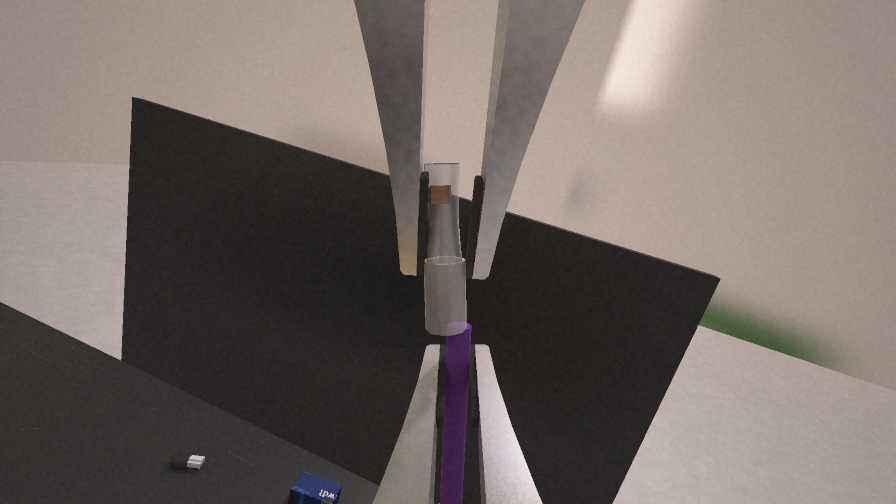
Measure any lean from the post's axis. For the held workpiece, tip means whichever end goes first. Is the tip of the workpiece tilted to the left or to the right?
The tip is tilted to the right.
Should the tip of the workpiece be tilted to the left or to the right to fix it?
The tip should be tilted to the left.
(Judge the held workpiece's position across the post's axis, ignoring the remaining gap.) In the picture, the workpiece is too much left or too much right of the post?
Too much left
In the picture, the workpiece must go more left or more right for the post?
More right
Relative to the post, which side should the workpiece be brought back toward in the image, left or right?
Right
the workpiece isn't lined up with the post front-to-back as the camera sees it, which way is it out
forward, toward the camera
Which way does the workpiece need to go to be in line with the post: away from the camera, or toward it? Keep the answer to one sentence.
It needs to go away from the camera.
